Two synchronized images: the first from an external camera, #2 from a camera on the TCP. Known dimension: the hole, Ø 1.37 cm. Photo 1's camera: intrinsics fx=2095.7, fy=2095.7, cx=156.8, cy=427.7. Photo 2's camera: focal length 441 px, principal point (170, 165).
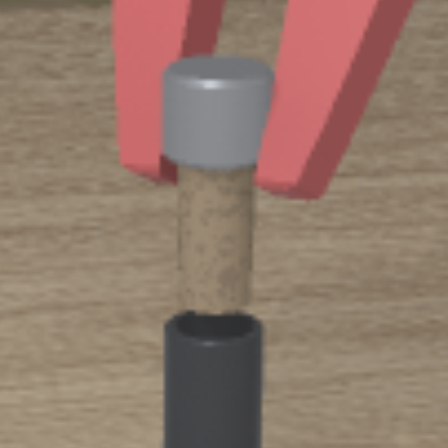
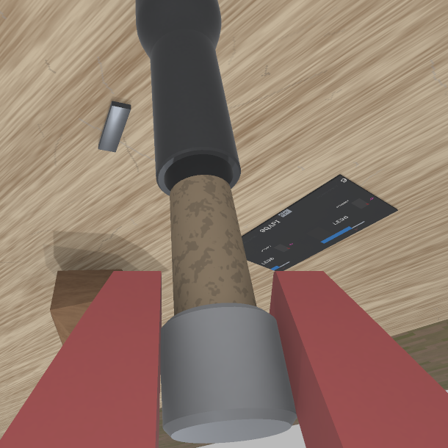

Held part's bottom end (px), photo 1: (214, 301)
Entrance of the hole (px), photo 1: (214, 324)
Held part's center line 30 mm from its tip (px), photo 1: (217, 125)
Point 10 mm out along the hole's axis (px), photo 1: (215, 267)
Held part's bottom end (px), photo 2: (200, 194)
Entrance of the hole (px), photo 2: (198, 177)
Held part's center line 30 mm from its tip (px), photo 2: (221, 358)
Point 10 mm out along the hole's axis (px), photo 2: (204, 220)
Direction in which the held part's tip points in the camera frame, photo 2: [-0.06, -0.76, 0.65]
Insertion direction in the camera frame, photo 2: [-0.06, -0.76, 0.65]
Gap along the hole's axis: 4.1 mm
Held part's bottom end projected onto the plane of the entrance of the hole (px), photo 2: (198, 177)
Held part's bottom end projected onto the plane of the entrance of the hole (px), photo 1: (214, 324)
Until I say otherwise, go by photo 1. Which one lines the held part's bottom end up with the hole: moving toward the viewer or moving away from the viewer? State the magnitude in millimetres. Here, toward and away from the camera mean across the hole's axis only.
0.0 mm
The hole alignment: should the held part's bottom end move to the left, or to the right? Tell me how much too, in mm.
Right, 0.1 mm
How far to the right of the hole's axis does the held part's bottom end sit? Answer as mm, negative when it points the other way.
-0.1
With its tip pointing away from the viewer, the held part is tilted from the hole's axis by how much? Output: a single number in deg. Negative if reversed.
0
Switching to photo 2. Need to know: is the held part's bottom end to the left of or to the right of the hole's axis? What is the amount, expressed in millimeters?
Left, 0.1 mm
